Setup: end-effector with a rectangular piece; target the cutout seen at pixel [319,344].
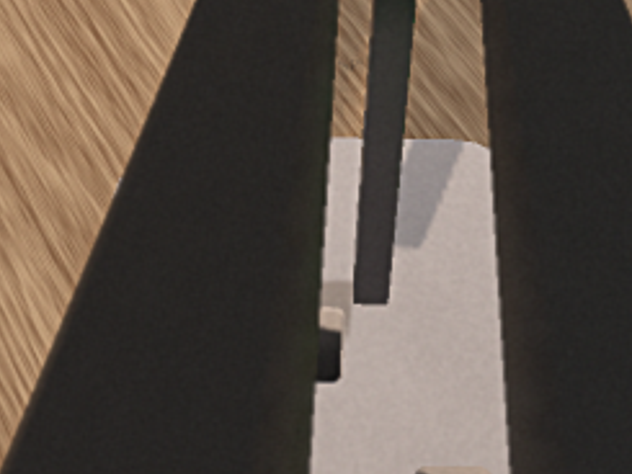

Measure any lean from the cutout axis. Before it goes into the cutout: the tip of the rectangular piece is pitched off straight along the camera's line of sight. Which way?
Toward the lens
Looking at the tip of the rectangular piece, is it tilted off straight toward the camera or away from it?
Toward
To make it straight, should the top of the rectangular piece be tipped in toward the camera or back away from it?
It should be tipped 9 degrees in toward the camera.
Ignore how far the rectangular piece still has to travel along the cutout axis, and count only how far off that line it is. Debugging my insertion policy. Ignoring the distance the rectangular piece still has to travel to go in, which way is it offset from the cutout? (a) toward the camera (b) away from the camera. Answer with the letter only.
b
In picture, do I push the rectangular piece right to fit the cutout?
No
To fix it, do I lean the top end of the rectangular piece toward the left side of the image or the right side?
Left side
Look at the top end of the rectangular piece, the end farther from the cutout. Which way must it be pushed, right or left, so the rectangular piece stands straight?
Left
